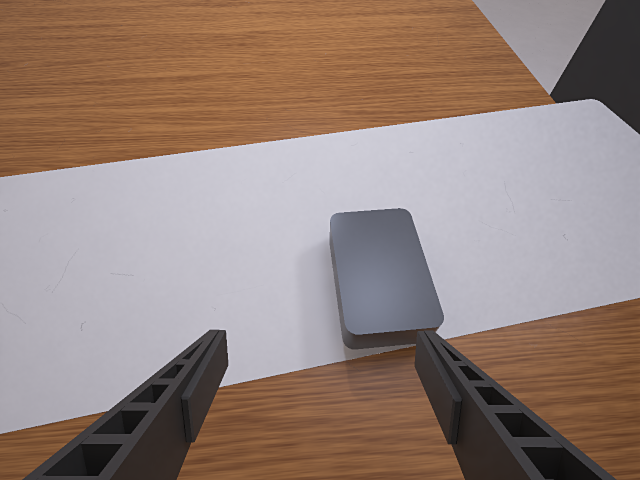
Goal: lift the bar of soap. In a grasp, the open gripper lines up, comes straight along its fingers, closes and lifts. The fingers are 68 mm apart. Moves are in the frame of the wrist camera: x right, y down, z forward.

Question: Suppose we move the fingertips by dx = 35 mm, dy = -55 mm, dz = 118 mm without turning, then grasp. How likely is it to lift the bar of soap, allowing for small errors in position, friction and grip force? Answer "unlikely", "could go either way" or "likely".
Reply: likely

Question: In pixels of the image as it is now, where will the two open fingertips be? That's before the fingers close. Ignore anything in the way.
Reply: (322, 217) and (418, 218)

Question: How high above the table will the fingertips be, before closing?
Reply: 28 mm

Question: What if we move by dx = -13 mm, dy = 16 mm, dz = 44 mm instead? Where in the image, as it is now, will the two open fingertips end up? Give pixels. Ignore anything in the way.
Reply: (226, 351) and (364, 352)

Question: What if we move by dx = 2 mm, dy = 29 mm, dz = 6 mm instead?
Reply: (236, 418) and (415, 419)
